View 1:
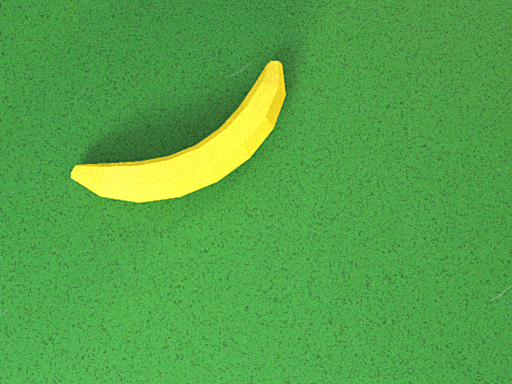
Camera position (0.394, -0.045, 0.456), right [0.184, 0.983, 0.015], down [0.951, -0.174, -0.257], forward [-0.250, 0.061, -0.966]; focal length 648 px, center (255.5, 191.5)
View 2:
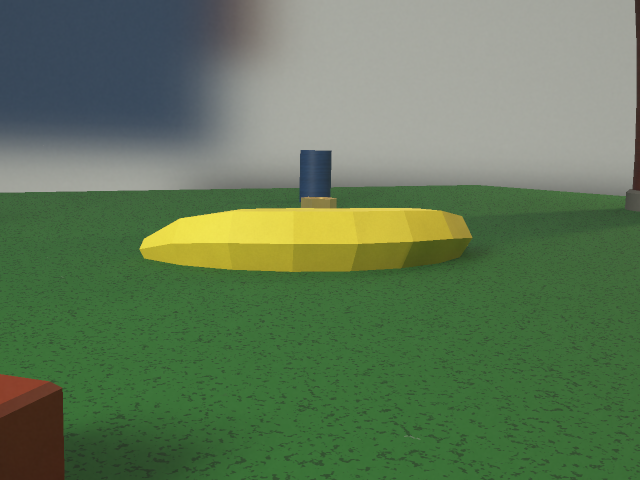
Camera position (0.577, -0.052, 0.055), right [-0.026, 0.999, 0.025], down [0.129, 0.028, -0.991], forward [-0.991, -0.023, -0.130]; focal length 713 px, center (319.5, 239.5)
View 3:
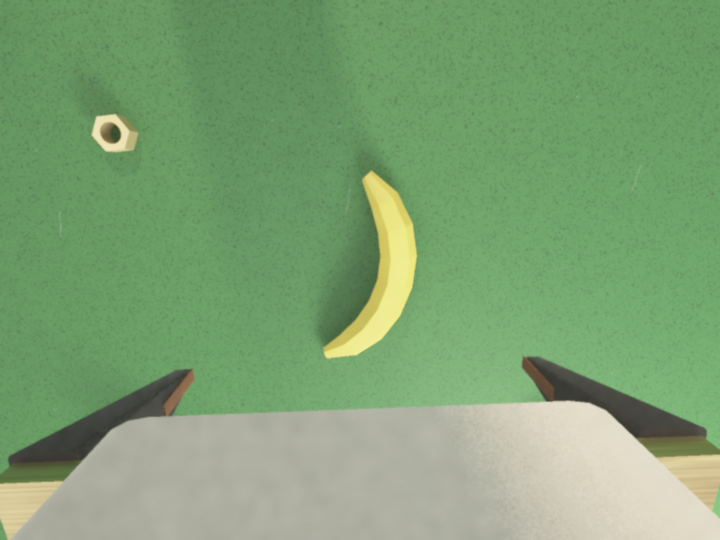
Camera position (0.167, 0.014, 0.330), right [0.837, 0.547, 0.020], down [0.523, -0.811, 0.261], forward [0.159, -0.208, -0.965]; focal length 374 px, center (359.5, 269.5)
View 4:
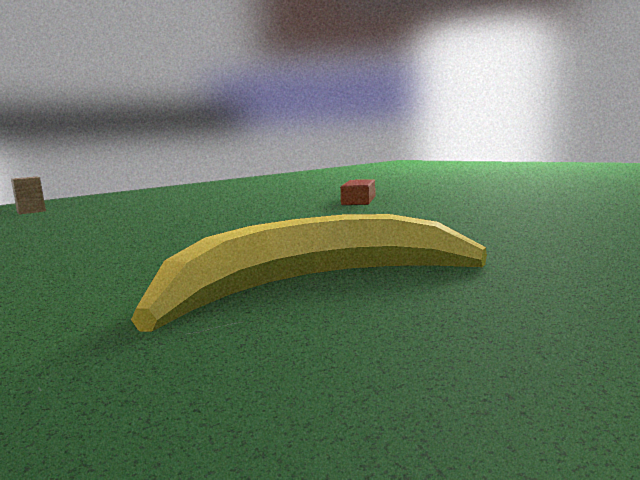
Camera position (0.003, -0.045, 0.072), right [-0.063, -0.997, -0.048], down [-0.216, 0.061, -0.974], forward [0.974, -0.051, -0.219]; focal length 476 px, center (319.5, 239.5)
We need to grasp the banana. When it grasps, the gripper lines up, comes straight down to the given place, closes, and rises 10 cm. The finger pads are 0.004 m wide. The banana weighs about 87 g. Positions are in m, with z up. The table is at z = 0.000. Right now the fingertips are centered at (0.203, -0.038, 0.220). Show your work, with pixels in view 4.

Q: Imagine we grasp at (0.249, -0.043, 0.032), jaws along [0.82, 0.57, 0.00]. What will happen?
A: Open fingertips: (239, 205) and (360, 226)
Their height above the table: 0.032 m
Way in: clear.
Between the pads: nothing. They close 0.005 m short of it.
Answer: The fingers miss it, and close on air.
